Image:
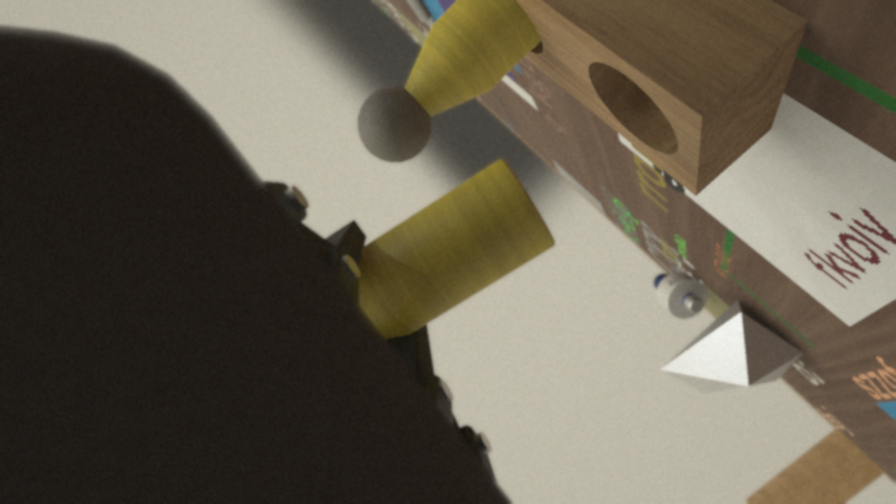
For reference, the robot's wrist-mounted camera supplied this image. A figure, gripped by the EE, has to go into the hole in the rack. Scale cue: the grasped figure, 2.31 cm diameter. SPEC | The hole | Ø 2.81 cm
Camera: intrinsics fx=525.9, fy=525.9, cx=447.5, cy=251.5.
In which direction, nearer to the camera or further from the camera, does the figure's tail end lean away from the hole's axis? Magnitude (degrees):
1 degree nearer
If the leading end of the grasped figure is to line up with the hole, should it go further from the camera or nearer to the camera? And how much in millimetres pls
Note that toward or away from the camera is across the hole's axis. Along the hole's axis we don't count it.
6.0 mm further
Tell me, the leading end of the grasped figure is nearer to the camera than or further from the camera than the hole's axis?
Nearer
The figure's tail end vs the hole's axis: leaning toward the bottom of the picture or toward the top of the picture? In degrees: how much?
11 degrees up
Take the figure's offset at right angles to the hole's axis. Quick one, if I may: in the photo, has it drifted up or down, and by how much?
Up, 0.6 mm
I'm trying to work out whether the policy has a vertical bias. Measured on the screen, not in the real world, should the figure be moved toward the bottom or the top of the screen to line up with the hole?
Bottom
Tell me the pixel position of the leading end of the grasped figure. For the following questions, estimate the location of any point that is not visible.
(528, 201)
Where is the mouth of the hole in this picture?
(631, 109)
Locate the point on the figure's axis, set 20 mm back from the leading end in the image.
(453, 248)
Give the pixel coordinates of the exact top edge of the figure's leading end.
(502, 160)
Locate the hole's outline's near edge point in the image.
(647, 94)
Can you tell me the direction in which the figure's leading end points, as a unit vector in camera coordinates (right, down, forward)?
[0.84, -0.53, -0.11]
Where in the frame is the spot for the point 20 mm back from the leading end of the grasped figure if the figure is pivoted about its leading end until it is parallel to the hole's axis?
(464, 261)
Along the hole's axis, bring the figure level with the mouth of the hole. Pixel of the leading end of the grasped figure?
(635, 101)
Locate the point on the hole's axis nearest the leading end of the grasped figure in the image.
(529, 204)
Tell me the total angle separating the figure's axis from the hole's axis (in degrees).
11
